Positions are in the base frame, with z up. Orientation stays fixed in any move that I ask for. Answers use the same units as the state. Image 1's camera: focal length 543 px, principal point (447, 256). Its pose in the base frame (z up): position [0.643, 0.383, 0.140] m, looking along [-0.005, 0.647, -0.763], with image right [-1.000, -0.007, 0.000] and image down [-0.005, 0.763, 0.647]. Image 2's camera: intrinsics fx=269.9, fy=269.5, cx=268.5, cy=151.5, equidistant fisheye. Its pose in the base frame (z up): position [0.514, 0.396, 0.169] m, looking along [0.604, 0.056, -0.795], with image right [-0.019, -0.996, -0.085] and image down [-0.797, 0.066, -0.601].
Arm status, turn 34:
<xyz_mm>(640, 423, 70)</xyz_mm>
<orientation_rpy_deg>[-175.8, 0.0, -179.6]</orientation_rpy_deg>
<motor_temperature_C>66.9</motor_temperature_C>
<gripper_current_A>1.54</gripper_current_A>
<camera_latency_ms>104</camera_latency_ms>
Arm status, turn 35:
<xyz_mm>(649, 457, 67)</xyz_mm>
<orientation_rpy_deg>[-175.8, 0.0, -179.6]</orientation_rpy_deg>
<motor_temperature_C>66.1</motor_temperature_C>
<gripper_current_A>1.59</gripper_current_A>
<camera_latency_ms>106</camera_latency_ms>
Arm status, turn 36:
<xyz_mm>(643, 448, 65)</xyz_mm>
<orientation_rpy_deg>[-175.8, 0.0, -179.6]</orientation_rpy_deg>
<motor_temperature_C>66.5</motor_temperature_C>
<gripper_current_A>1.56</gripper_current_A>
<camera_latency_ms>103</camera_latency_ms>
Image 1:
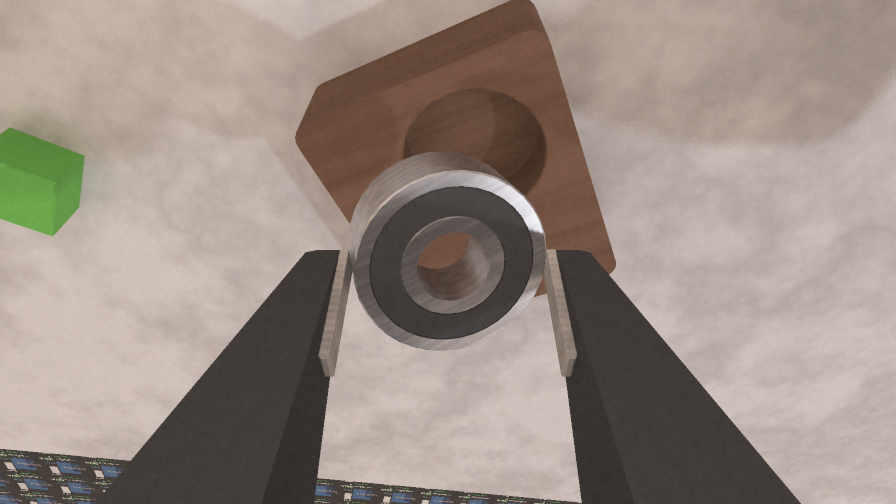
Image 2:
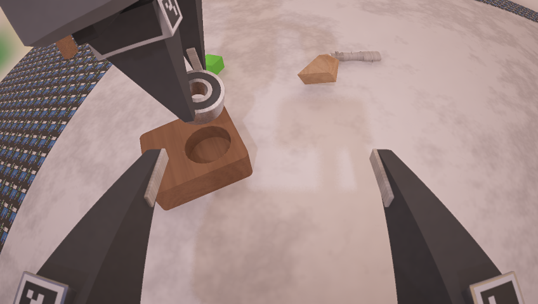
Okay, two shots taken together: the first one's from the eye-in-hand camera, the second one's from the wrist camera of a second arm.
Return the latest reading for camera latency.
103 ms
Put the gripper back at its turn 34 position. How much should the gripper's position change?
(-3, -25, 5)
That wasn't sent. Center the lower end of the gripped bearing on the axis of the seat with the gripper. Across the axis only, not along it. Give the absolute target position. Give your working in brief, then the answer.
Now at (643, 448, 65)
Move by (-8, 1, 0)
x: 643 - 8 = 635
y: 448 + 1 = 449
z: 65 + 0 = 65
Answer: (635, 449, 65)
